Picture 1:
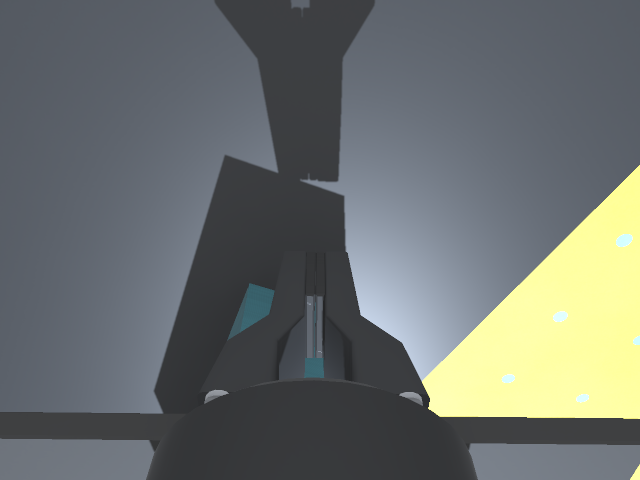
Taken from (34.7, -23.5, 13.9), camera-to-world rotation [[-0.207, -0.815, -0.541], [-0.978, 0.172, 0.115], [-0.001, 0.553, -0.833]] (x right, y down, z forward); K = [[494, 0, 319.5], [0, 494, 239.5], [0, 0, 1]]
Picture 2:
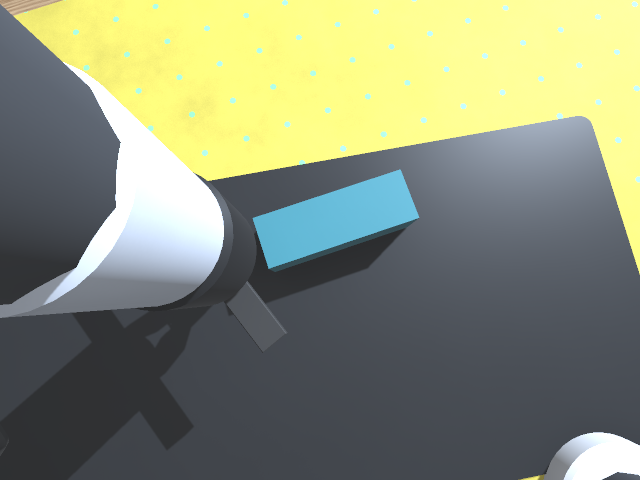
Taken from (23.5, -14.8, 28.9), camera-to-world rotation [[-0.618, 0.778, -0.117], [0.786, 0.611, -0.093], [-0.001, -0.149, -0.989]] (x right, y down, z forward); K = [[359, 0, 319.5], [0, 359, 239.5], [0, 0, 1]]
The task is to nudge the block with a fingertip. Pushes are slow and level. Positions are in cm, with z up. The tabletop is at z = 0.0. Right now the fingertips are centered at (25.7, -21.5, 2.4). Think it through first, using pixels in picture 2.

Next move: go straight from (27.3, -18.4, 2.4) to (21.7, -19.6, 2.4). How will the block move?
Center of mass: (334, 222)
Path: (248, 305) to (284, 235)
Looking along the push, its line passes 2.9 cm left of the center of mass.
Pushing on the left turns it clockwise.
Answer: It slides, and turns clockwise by about 15° (seen from above).
